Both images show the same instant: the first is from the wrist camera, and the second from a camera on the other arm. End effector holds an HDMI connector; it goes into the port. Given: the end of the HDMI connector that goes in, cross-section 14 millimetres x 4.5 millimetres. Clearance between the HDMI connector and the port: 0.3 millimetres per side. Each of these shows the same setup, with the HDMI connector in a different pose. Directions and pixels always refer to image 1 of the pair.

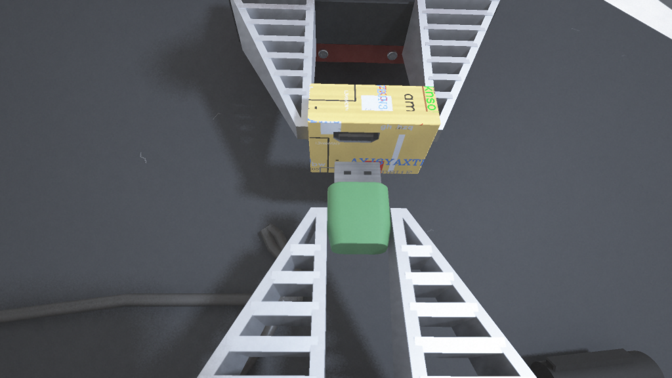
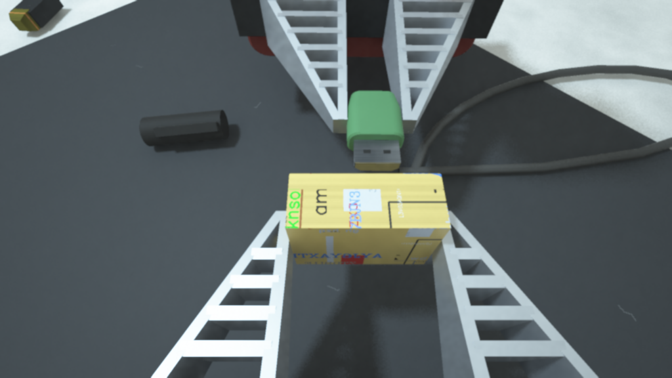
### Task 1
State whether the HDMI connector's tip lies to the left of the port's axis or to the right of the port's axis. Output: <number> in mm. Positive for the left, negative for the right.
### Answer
0.1
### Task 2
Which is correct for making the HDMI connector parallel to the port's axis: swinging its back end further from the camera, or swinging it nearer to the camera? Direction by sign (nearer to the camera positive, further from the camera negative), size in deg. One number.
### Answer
-1
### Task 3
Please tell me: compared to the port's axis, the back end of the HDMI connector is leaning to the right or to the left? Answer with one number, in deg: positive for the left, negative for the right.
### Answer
0
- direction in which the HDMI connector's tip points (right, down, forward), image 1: [0.01, -0.87, 0.49]

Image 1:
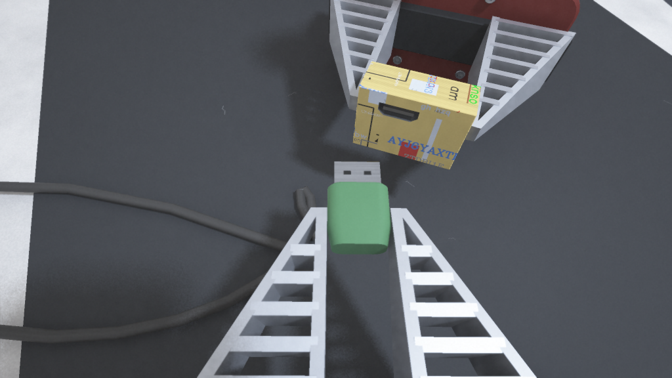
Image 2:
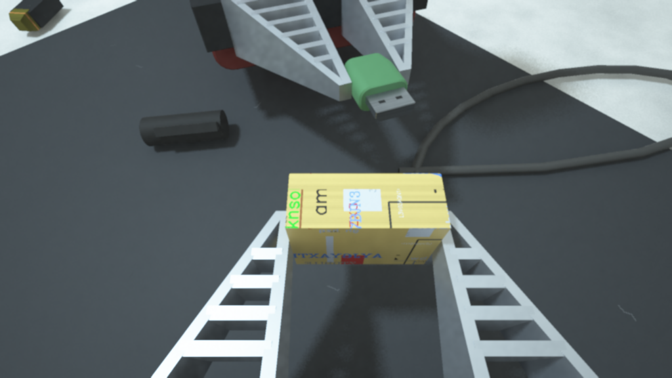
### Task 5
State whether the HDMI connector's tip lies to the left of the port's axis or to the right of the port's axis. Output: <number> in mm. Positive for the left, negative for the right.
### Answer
6.6
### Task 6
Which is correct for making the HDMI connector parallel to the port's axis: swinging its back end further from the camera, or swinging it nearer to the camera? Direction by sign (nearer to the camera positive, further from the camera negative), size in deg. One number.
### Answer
4
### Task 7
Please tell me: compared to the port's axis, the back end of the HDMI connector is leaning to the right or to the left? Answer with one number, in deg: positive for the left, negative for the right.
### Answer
-20
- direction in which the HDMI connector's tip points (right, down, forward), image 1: [0.00, -0.88, 0.48]

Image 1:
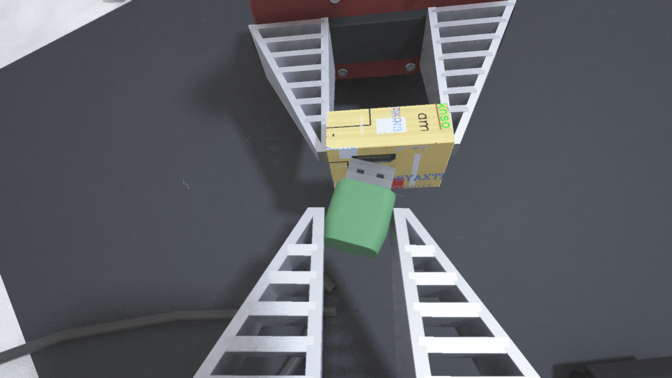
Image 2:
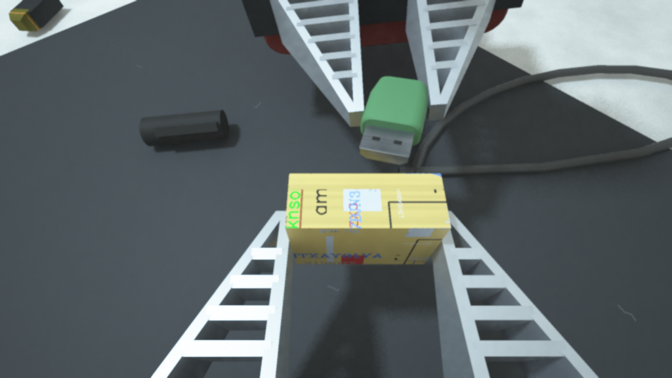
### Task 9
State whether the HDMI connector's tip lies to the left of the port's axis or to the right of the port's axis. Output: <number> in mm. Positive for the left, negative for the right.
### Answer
0.3
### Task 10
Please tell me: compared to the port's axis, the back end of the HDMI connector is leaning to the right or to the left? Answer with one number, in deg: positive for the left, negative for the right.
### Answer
16
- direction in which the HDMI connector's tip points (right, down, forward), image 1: [0.28, -0.85, 0.44]

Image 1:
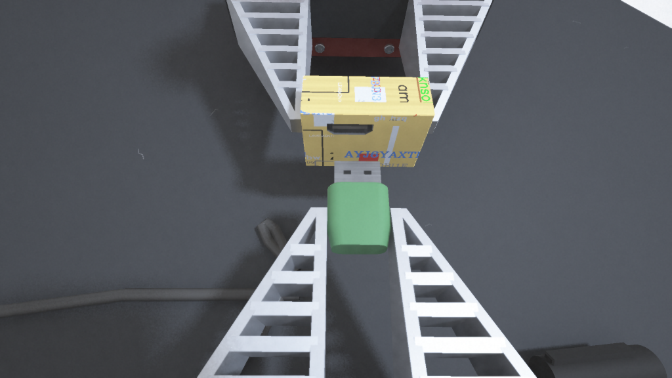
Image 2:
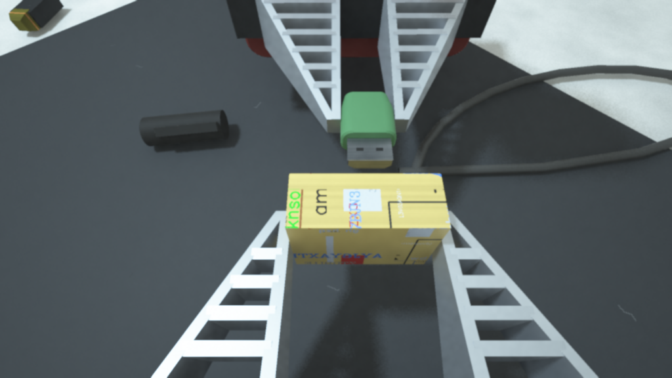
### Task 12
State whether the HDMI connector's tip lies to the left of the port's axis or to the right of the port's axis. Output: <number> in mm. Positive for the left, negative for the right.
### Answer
-1.8
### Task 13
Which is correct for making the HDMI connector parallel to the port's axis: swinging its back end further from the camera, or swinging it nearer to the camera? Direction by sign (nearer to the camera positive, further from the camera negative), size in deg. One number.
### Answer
2
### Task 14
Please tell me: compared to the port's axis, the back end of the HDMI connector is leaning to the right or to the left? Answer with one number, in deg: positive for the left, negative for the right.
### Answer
0
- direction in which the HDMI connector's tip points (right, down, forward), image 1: [0.00, -0.89, 0.46]

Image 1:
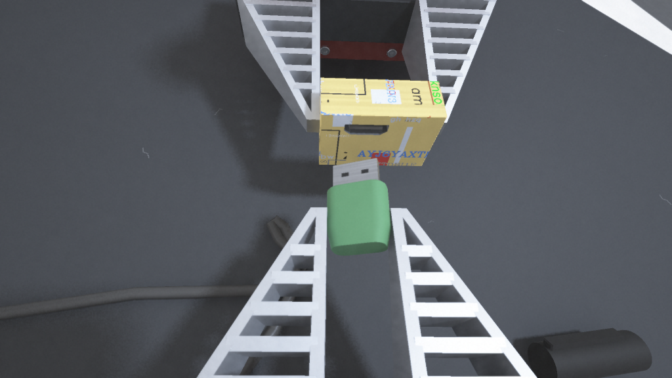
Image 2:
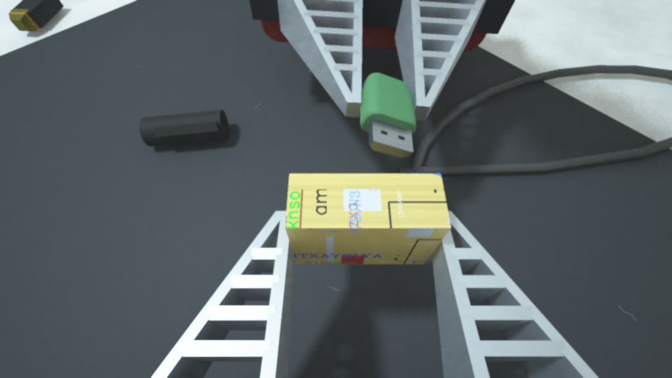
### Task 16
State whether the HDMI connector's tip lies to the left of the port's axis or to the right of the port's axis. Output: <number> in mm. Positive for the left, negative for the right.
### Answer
4.0
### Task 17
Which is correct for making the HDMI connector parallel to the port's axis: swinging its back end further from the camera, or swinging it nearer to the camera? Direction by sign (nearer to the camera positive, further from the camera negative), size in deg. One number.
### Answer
0
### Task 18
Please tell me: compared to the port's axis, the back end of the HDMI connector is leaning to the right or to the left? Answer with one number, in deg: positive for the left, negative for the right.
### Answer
2
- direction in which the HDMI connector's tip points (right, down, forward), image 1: [0.00, -0.88, 0.48]
